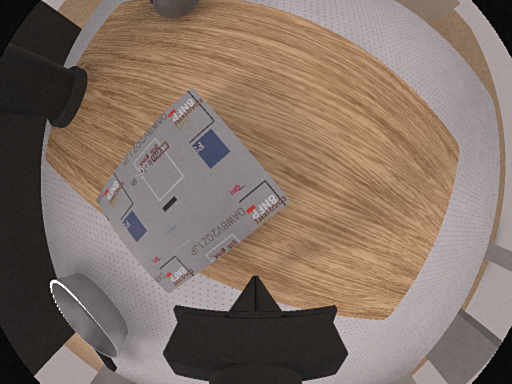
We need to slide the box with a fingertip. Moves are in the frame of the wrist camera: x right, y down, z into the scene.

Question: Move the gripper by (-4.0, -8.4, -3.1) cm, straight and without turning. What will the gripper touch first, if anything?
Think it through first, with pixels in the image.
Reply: Path of the gripper's tip: (255, 280) to (194, 182)
Height above the table: 1.0 cm to 3.0 cm
After 3.6 cm, a finger hits the box at (227, 251).
Answer: The box
